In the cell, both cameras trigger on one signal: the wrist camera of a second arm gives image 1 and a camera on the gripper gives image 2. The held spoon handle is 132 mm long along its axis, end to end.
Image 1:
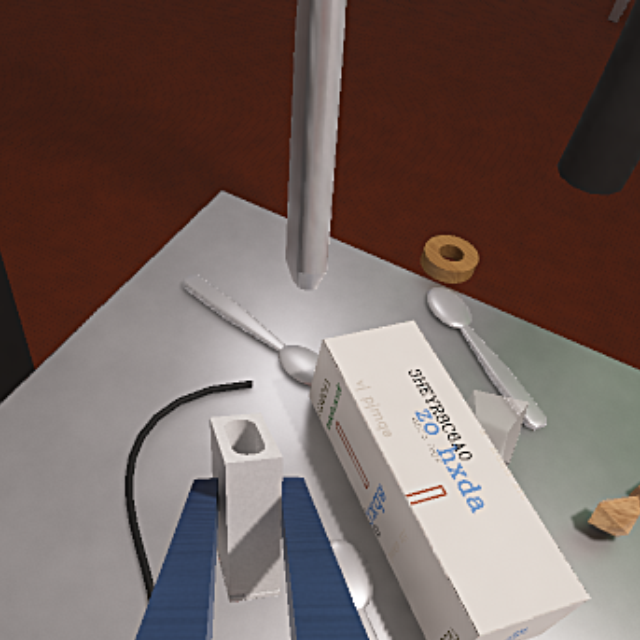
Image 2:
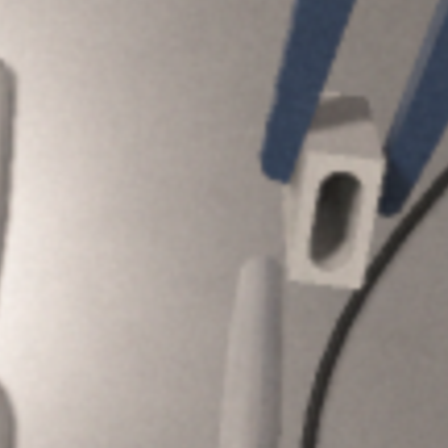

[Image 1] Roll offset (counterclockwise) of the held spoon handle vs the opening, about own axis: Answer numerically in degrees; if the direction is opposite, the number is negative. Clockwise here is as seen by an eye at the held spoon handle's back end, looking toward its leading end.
-2

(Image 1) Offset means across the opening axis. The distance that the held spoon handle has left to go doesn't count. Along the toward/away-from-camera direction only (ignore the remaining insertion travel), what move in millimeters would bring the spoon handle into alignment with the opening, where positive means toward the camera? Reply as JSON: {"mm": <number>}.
{"mm": 4.2}

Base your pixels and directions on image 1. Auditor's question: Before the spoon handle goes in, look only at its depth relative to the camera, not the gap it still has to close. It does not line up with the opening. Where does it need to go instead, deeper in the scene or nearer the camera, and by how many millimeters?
Nearer the camera, 4.2 mm

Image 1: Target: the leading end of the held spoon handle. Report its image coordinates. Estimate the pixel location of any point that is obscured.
(304, 283)

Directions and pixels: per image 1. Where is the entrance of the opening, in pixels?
(244, 436)

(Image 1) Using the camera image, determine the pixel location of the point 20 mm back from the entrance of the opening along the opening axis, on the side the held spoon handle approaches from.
(242, 352)

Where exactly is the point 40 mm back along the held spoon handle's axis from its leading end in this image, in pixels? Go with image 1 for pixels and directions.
(317, 60)

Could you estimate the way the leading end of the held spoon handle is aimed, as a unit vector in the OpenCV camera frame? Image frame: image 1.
[-0.02, 0.88, 0.47]

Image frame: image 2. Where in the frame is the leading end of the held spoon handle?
(256, 297)

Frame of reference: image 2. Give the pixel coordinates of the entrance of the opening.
(335, 222)

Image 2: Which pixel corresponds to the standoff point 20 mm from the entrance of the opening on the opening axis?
(343, 267)

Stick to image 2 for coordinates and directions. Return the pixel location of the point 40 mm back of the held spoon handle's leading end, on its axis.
(250, 425)

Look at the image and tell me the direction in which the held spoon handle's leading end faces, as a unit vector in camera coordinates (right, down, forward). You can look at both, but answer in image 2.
[0.01, -0.50, 0.87]

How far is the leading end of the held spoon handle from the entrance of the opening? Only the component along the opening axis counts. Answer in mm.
33.4 mm

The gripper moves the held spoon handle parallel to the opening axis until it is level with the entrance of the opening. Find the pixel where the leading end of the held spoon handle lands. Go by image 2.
(254, 218)

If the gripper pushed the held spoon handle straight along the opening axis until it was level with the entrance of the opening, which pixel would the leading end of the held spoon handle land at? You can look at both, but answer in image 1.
(300, 427)

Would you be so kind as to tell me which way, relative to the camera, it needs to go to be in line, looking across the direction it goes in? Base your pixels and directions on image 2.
Away from the camera
